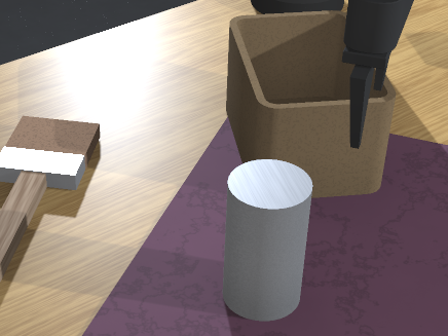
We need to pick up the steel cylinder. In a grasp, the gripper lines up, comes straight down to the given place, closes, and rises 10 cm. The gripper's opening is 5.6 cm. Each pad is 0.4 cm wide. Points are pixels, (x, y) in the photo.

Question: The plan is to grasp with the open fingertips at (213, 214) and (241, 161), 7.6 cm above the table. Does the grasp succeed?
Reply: No
